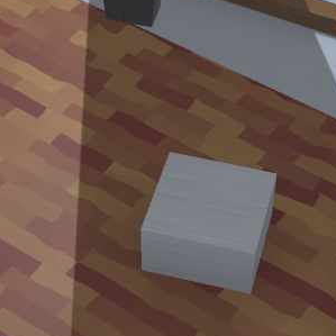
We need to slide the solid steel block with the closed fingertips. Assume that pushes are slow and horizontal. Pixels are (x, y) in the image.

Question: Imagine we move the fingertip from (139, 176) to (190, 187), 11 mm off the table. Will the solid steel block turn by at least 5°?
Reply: Yes
